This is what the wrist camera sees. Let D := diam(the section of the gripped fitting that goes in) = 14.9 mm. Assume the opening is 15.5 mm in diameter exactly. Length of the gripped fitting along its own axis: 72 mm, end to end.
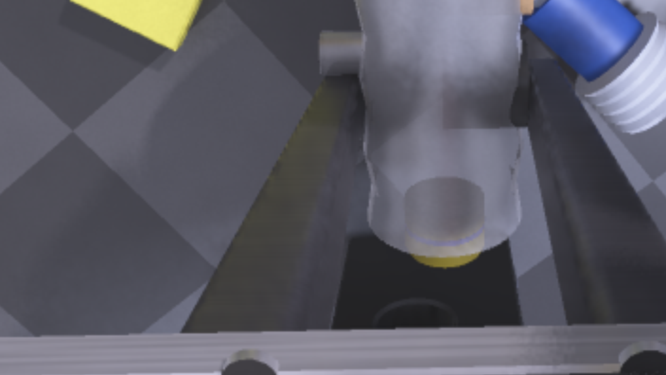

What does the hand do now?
Tilt the gripped fitting's tail end 6° away from the camera, pivoting on its tip. Shift the gripped fitting 0.62 cm left and 0.07 cm away from the camera. Then guide it straight in.
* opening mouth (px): [415, 322]
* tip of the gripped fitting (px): [445, 244]
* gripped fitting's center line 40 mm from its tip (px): [441, 48]
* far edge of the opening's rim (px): [415, 300]
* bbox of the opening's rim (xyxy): [376, 300, 454, 345]
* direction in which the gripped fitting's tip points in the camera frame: [0.01, 0.91, 0.41]
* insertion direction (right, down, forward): [0.02, 0.95, 0.31]

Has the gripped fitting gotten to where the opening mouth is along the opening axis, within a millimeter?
no
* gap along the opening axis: 1.72 cm
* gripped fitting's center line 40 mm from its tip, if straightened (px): [440, 40]
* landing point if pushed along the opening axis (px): [446, 323]
